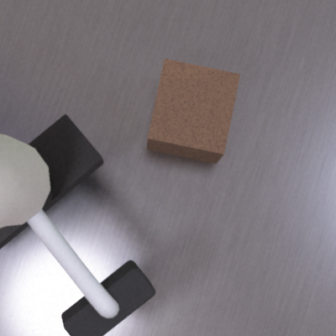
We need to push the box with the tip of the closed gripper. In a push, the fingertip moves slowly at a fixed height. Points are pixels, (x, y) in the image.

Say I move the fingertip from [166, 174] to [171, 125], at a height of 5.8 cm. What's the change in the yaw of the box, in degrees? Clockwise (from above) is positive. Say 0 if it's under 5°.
15
